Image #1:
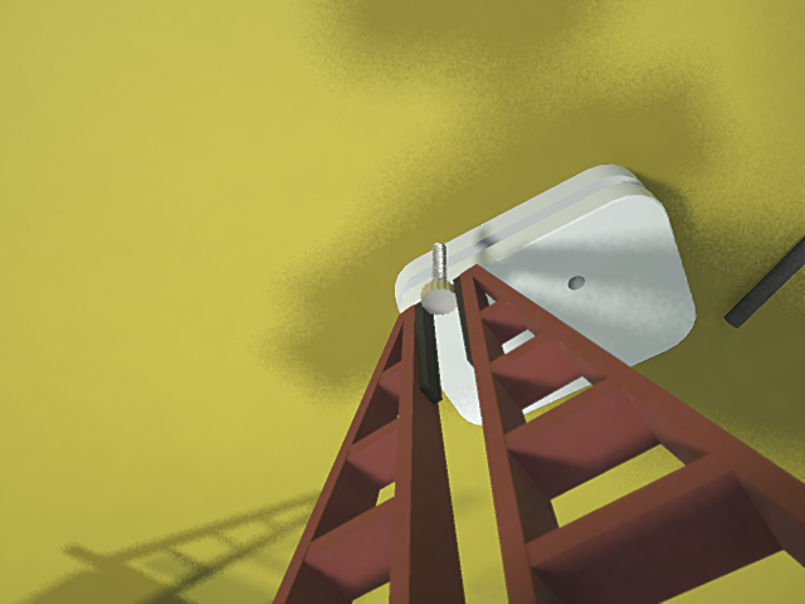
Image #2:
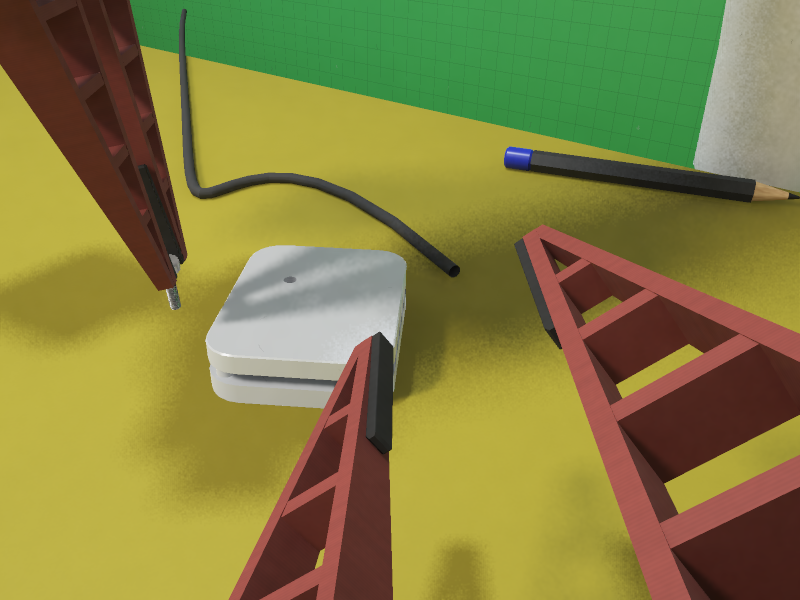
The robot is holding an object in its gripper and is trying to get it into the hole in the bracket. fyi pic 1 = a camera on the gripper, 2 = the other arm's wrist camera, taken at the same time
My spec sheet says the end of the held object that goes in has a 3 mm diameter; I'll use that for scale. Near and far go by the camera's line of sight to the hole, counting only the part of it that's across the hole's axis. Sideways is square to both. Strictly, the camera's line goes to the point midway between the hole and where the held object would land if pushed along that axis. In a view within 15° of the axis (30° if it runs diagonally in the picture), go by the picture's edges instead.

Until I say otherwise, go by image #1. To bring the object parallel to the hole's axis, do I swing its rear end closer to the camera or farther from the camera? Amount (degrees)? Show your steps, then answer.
Tip at (439, 247)
10 mm back along its center line: (439, 280)
If it were straight, that would be at (448, 274)
The difference has a component of 1.7 px farther from the camera
At about 4.11 px/mm, that's 1.7 / 4.11 = 0.4 mm
Its rear end leans asin(0.4 / 10) = 2° that way, so its tip points closer to the camera
Answer: Closer, 2°
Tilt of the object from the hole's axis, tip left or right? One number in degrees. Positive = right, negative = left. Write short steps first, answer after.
Tip at (439, 247)
10 mm back along its center line: (439, 280)
If it were straight, that would be at (448, 274)
The difference has a component of 10.5 px left
At about 5.08 px/mm, that's 10.5 / 5.08 = 2.1 mm
Its rear end leans asin(2.1 / 10) = 12° that way, so its tip points right
Answer: 12
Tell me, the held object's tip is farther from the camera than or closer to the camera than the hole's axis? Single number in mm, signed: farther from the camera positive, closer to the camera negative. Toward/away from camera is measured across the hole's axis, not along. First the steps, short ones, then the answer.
Image #1: tip at (439, 247), hole at (576, 282)
Image #2: tip at (175, 306), hole at (290, 279)
Let g be the gap along the axis, d the offset away from image #1's camera, and s the offset to the right in image #1
s ≈ -23.3 mm
In image #1 it looks -20.3 mm out along the axis: 0.67 g + 0.74 d + 0.09 s = -20.3
In image #2 it looks -5.5 mm out along the axis: 0.87 g - 0.13 d + 0.47 s = -5.5
Solving: g = 2.3 mm, d = -26.7 mm
Answer: -26.7
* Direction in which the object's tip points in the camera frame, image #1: [0.04, -0.70, 0.71]
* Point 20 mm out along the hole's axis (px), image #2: (286, 219)
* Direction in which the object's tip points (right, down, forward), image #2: [-0.04, 0.73, 0.68]
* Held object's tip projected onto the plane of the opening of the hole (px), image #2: (176, 313)
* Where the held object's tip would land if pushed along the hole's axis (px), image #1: (437, 242)
